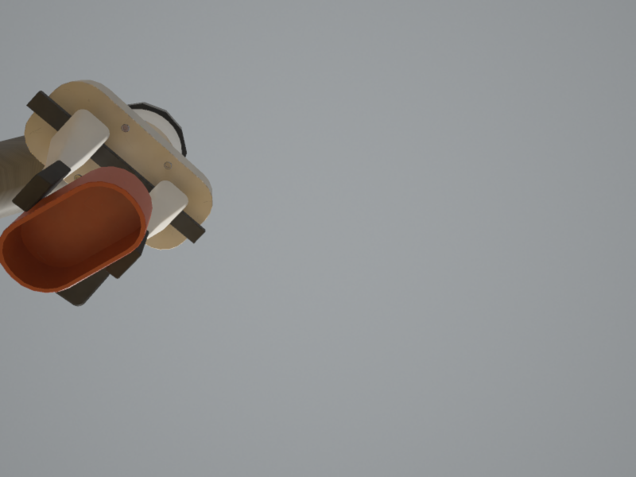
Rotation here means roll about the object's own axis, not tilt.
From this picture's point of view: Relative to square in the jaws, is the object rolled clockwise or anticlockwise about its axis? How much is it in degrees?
16° clockwise

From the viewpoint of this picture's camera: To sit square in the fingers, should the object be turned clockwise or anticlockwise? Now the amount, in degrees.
16° anticlockwise

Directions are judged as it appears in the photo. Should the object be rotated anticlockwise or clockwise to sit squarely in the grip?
anticlockwise

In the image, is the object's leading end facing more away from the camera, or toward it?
toward
